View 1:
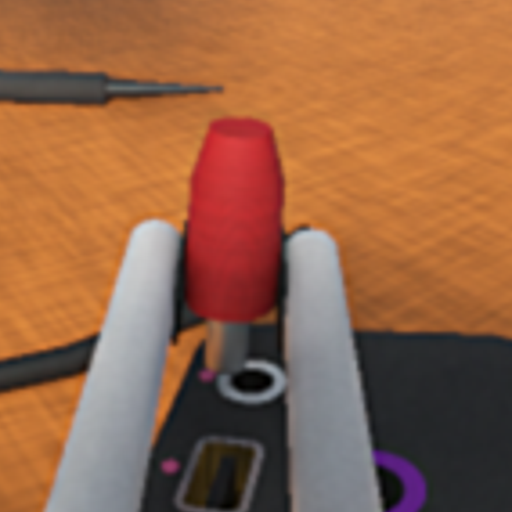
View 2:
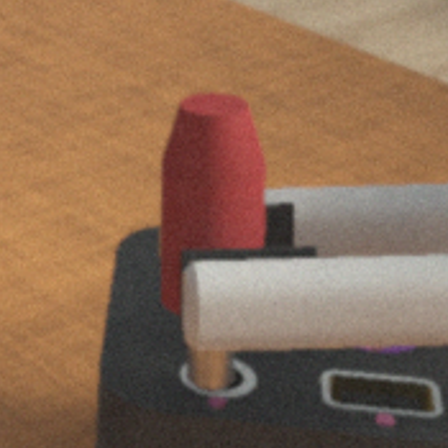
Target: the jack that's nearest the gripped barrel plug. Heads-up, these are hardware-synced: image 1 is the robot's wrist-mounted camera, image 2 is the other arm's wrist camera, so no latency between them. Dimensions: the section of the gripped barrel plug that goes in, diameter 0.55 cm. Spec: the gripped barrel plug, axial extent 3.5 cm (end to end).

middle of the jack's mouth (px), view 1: [251, 381]
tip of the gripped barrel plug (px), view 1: [225, 366]
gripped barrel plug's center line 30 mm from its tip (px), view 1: [238, 166]
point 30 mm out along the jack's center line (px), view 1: [250, 185]
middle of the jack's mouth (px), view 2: [218, 376]
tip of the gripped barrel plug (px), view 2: [210, 383]
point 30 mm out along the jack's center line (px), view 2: [235, 150]
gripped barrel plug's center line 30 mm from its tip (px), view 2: [213, 146]
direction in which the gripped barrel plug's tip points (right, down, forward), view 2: [0.05, 0.95, 0.30]
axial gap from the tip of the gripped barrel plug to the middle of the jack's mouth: 1.3 mm
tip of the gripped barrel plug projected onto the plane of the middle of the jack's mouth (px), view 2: [209, 392]
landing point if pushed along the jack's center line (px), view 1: [225, 374]
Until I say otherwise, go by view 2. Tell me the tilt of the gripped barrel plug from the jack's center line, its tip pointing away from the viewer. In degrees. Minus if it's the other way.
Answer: -3.3
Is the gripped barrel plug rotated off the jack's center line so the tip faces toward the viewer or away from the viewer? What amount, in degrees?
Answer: toward, 3.3°
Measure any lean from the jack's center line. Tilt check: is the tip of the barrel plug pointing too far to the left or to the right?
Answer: right
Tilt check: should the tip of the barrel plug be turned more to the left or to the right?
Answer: left
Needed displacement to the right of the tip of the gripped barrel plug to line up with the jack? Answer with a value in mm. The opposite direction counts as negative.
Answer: 0.9
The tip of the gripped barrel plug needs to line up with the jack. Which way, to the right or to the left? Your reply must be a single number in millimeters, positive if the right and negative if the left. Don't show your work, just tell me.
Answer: 0.9
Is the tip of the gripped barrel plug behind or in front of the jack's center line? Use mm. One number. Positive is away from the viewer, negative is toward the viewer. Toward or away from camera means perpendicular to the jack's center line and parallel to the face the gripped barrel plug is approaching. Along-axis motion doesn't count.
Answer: -3.7
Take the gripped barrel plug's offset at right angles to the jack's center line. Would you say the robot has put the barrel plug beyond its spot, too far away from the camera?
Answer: No
